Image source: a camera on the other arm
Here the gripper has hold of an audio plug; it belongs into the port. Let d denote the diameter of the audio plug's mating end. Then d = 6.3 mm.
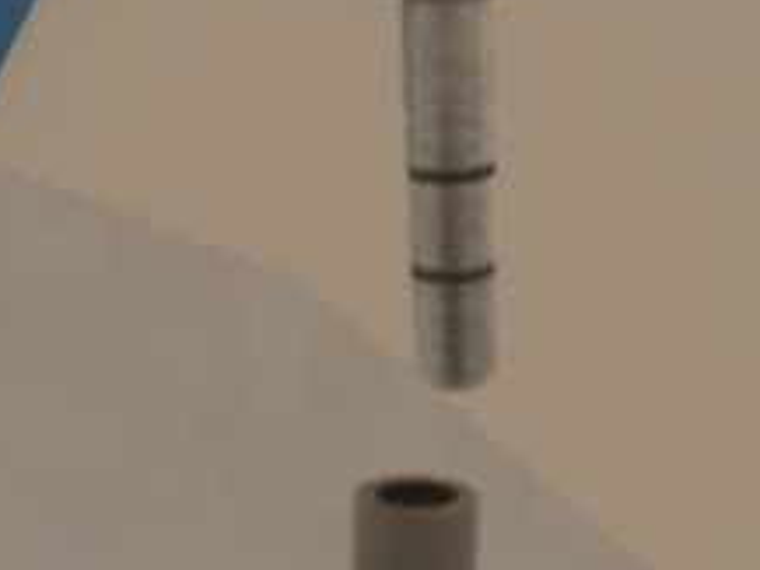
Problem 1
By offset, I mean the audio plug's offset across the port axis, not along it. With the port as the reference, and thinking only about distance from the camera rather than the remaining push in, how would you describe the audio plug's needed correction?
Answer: Closer to the camera
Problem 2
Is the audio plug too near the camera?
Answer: No
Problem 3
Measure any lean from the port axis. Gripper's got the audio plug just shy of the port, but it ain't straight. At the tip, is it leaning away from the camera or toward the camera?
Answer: Away
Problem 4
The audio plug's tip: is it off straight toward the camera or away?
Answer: Away, by 9°.
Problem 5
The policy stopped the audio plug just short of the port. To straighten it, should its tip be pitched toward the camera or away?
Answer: Its tip should be pitched toward the camera.
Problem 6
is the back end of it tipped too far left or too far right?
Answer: left
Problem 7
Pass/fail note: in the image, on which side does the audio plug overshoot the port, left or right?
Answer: Right
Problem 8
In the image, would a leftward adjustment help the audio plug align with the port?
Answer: Yes
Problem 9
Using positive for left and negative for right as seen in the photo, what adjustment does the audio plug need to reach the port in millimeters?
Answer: +3 mm
